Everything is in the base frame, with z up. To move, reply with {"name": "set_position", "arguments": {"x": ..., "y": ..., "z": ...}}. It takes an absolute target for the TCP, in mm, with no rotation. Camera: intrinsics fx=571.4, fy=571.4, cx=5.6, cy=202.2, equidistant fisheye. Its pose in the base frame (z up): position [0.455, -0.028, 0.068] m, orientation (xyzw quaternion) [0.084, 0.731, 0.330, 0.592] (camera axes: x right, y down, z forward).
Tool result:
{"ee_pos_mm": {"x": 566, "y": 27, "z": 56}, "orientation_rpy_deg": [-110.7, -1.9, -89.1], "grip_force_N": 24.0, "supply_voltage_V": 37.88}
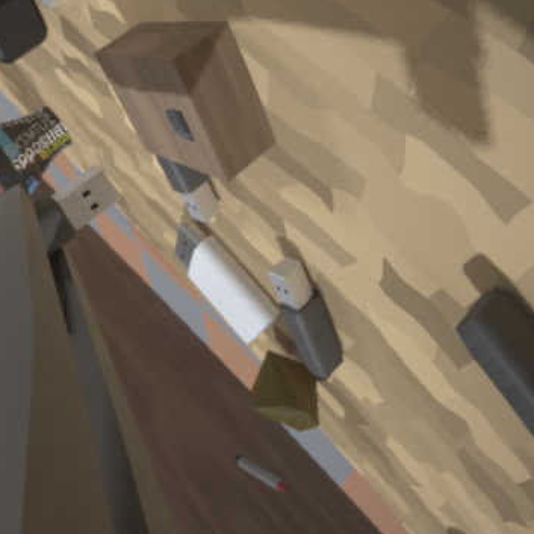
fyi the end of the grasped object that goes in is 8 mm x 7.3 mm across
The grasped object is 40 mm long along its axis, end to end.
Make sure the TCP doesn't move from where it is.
{"name": "set_position", "arguments": {"x": 566, "y": 27, "z": 56}}
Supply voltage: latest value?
37.88 V
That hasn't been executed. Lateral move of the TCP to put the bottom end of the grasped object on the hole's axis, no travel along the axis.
{"name": "set_position", "arguments": {"x": 566, "y": 27, "z": 56}}
